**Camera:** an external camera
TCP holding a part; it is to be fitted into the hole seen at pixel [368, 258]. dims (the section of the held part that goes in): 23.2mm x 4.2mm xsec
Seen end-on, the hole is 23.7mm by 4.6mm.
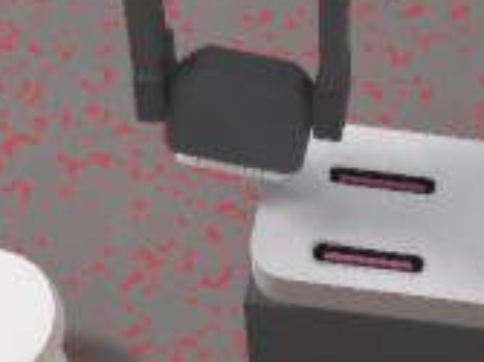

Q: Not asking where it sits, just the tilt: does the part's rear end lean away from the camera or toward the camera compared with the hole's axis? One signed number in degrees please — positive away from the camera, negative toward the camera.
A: 3
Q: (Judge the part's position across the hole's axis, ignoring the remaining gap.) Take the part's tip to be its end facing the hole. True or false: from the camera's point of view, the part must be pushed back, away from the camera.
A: False
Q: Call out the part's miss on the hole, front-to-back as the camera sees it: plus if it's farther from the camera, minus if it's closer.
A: +23 mm
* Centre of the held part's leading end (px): (231, 165)
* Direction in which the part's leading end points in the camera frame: [-0.24, 0.63, 0.74]
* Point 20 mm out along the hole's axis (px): (369, 206)
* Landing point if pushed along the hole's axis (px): (232, 174)
